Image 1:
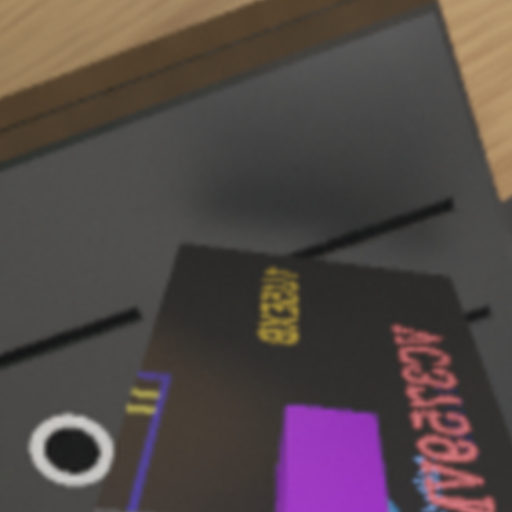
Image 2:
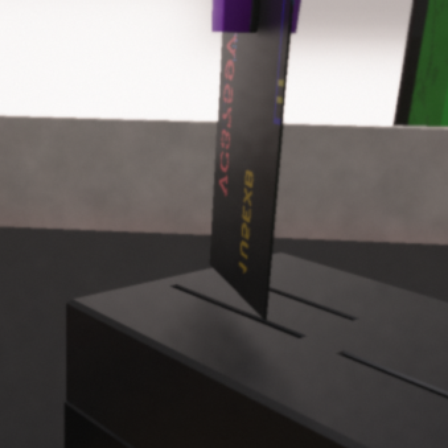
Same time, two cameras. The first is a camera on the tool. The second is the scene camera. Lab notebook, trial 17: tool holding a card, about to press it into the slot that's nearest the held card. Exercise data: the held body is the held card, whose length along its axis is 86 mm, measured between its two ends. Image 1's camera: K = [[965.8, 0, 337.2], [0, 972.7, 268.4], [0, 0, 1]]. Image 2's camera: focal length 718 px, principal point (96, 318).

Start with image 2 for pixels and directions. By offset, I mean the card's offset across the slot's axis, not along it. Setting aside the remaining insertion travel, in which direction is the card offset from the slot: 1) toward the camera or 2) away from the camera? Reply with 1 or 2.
1
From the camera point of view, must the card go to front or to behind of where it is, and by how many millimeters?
To behind, 1.7 mm
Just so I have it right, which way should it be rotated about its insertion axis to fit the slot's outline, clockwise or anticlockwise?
Anticlockwise
